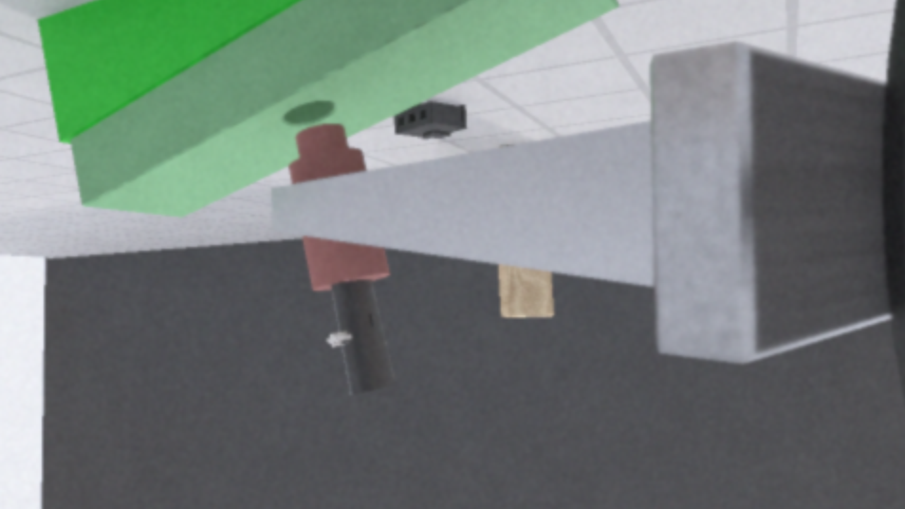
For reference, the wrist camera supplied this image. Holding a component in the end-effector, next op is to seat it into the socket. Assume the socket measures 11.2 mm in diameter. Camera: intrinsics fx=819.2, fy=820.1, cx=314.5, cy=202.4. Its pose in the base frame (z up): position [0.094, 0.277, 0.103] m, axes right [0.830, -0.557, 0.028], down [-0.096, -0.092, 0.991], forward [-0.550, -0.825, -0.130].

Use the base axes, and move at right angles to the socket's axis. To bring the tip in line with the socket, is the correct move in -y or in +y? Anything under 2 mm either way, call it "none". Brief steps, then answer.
Move right ≈ -1.0 mm, along [0.84, -0.49, -0.23]
Move away from the camera ≈ 10.7 mm, along [-0.48, -0.87, 0.13]
y: -1.0 × -0.49 + 10.7 × -0.87 = -8.8 mm
=> -y
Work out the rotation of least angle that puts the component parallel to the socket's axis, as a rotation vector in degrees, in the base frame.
[-3, 5, 1]
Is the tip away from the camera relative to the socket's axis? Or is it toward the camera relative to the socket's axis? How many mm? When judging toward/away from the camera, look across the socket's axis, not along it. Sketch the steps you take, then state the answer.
Tip at [319, 131], socket at [309, 113]
Gap along the axis ≈ 8.3 mm
Pushed straight in, it lands at [309, 92]
Its miss has a component of 20.1 px toward the camera
Scale that way ≈ 1.89 px/mm
Offset = 20.1 / 1.89 = 10.6 mm
=> Toward, 10.6 mm
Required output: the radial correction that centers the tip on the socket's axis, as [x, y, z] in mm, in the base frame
[-5.9, -8.8, 1.6]
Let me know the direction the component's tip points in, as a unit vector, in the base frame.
[-0.17, 0.05, -0.98]
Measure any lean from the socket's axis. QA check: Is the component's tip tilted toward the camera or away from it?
The tip is tilted 5° toward the camera.
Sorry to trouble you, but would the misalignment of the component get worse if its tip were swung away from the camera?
No
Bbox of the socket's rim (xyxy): [283, 101, 335, 125]
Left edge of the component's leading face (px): [296, 136]
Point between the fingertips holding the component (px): [327, 208]
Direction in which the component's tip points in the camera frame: [-0.20, -0.96, 0.18]
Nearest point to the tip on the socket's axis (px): [319, 149]
